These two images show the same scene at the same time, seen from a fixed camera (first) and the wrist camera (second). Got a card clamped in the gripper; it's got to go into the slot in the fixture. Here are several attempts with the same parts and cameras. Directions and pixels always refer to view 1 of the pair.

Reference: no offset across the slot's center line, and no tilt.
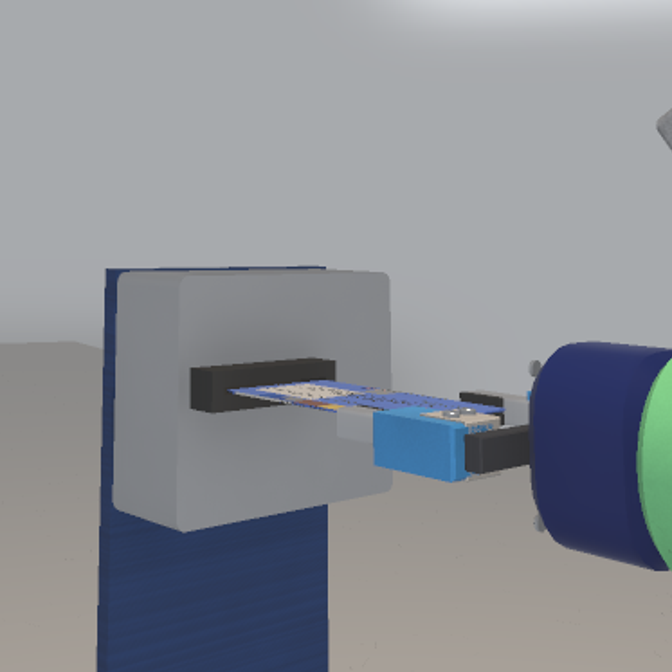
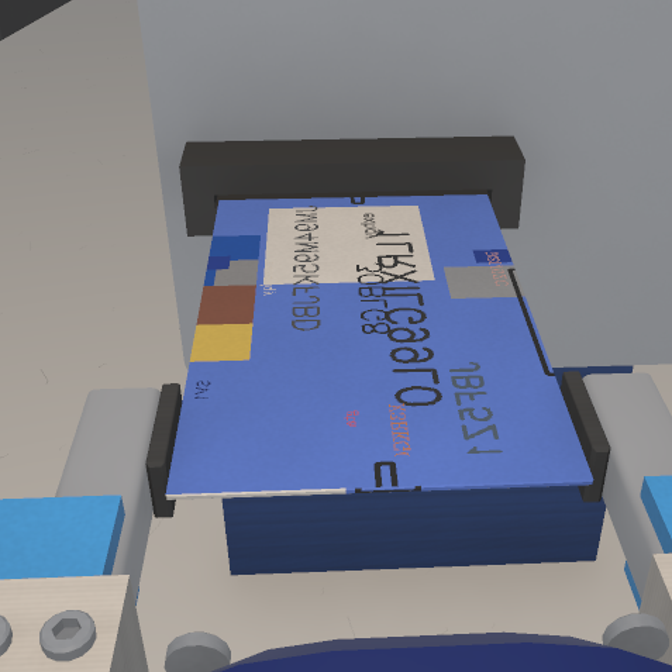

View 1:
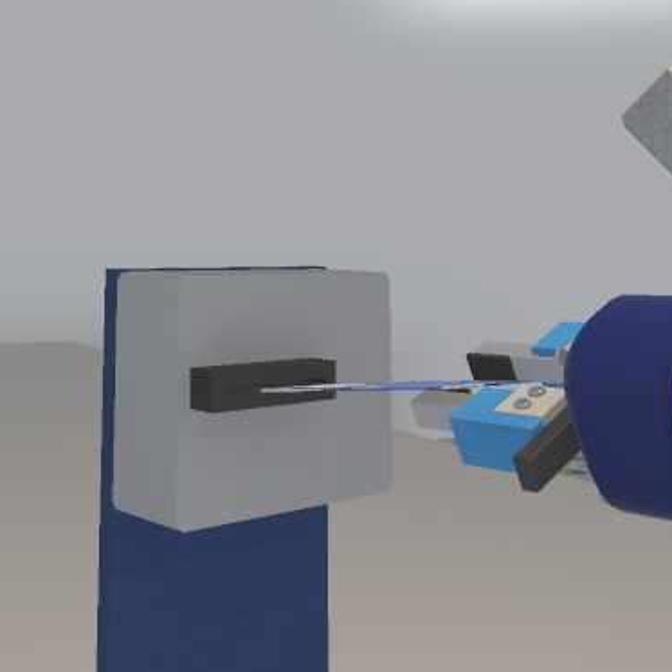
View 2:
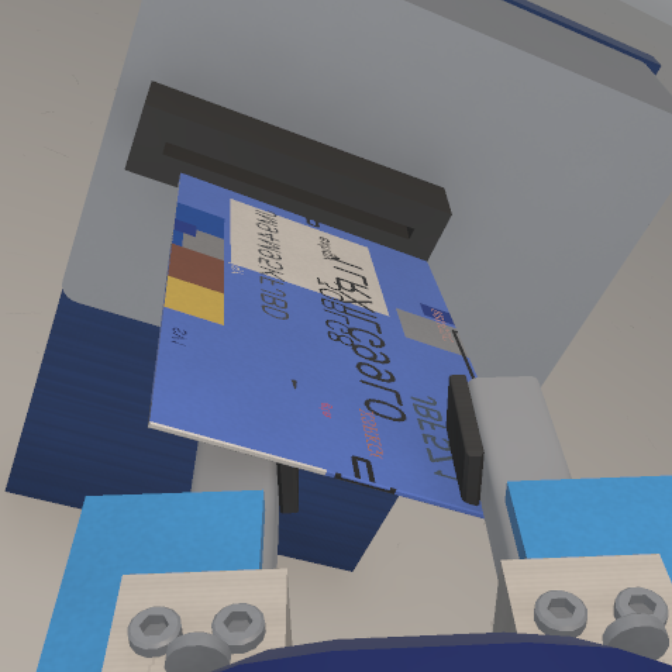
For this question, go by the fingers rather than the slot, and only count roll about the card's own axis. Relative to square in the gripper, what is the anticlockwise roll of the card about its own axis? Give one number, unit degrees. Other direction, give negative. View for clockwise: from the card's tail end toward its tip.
-24

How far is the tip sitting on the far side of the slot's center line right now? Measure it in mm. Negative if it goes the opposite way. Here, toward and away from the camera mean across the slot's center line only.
3

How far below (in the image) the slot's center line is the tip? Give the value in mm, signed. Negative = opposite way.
-1
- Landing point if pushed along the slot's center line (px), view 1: [282, 383]

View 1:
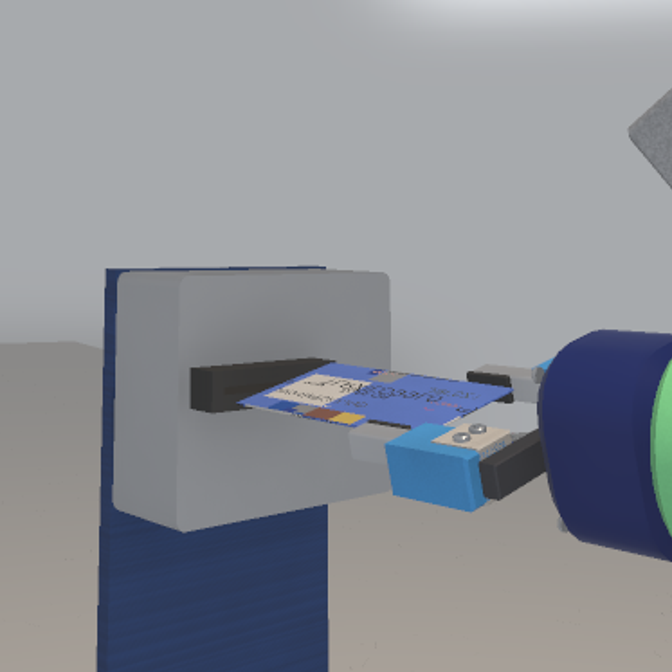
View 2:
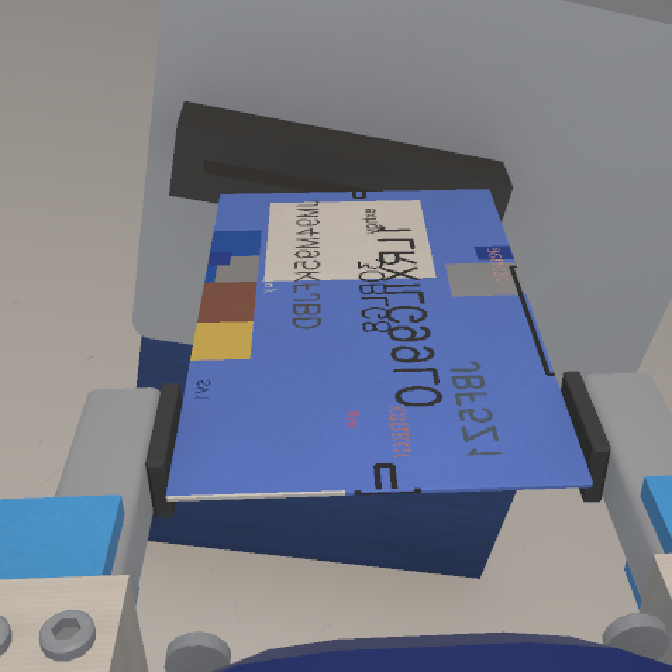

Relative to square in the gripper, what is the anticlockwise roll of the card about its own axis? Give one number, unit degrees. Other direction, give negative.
0

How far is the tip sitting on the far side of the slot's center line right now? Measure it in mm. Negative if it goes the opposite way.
2

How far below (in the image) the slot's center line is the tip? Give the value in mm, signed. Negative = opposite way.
-2

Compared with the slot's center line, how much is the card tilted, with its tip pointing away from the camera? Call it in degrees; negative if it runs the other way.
0
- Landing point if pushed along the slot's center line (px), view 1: [281, 382]

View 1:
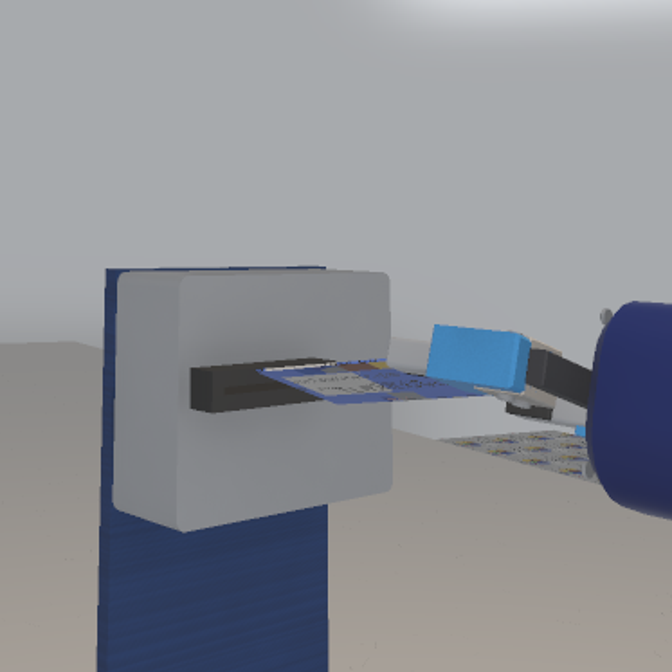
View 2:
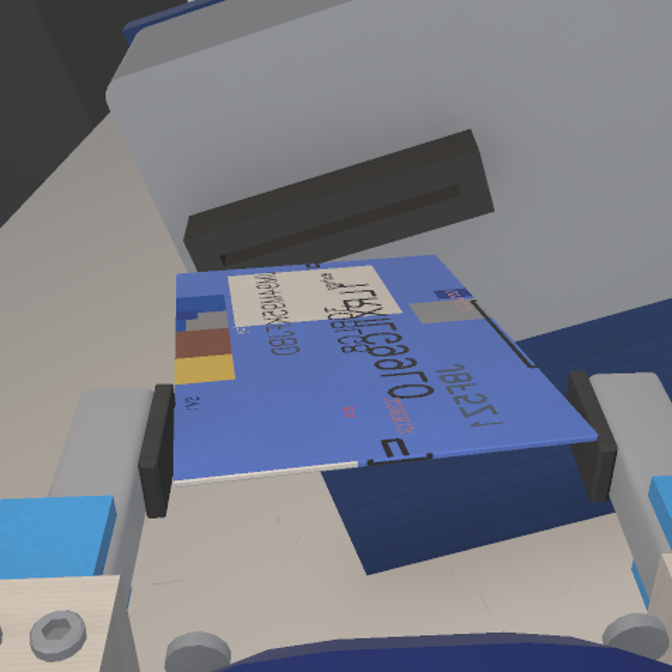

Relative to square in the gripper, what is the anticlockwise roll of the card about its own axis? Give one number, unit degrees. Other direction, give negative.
1

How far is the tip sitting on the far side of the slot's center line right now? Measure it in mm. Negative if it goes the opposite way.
-7

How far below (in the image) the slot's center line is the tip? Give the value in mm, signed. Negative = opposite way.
-1

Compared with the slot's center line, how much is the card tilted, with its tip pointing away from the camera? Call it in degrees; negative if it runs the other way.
-9
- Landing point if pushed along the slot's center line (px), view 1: [265, 382]

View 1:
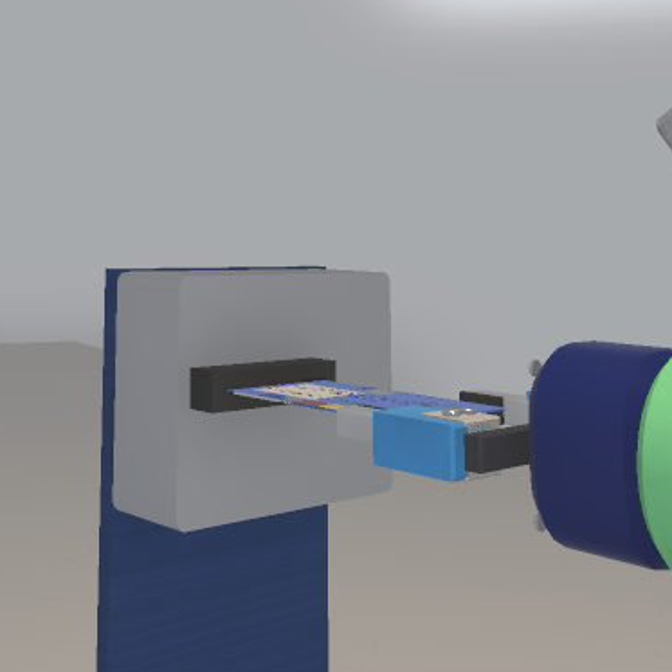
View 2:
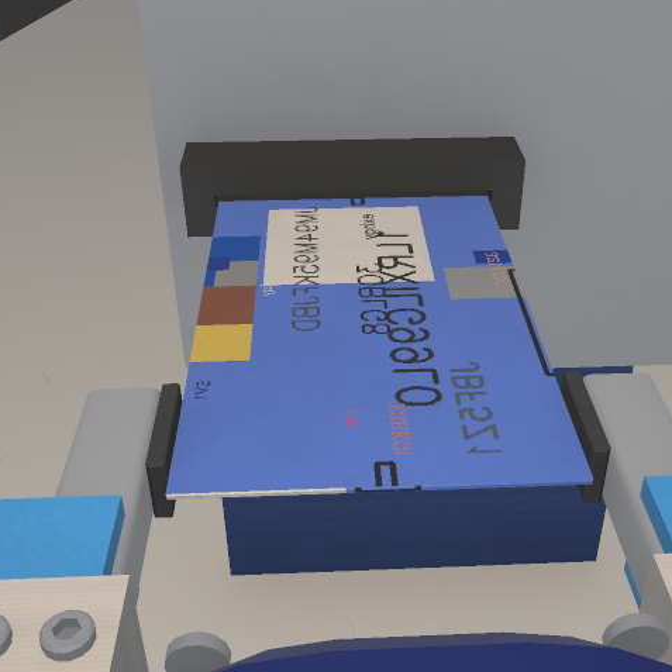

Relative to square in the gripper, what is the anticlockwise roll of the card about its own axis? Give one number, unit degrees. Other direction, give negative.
0

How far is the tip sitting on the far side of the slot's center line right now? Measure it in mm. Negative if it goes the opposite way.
0

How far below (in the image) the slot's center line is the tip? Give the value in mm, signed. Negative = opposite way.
0

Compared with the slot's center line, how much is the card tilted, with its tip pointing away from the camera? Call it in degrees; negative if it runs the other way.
0
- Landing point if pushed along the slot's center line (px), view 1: [276, 386]

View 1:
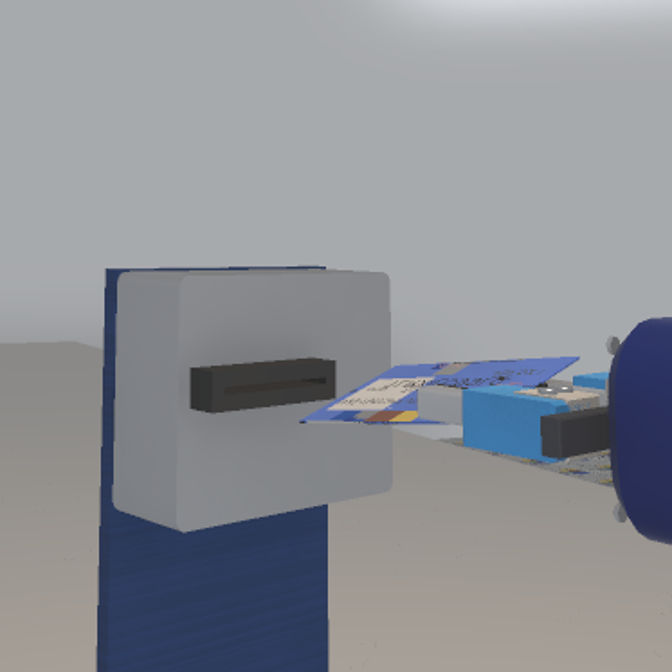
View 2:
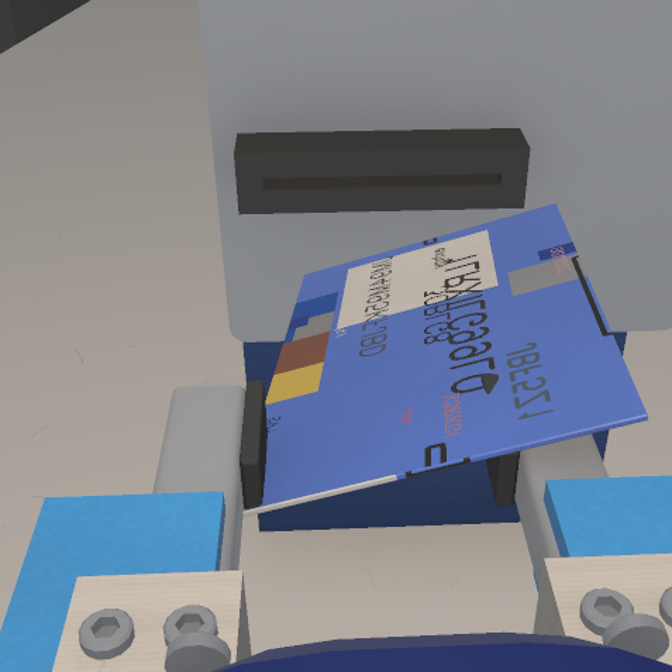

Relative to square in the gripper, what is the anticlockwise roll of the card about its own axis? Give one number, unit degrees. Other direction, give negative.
17

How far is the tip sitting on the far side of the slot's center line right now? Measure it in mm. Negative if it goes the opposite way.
7

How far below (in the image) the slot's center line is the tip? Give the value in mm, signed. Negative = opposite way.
-2

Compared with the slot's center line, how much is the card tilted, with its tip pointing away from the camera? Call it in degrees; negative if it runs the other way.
7
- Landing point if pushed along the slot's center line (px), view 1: [290, 383]
